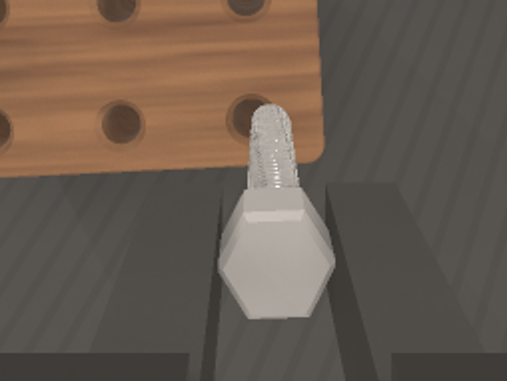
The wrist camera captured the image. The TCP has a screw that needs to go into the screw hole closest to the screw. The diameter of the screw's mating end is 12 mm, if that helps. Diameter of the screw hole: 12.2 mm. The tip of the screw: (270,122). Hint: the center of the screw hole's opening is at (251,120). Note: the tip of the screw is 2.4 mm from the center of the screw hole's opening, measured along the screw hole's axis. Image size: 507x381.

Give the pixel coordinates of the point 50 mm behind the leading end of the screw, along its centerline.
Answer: (273,198)
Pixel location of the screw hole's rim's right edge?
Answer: (271,119)
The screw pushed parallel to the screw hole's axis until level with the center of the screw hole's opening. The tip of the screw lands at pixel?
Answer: (270,120)
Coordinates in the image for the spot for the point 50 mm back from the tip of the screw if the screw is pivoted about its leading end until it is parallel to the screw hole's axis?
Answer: (277,194)
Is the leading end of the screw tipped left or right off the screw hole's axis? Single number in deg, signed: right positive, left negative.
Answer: +1
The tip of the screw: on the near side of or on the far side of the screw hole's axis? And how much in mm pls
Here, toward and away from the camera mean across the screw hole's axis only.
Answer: far side, 0.4 mm
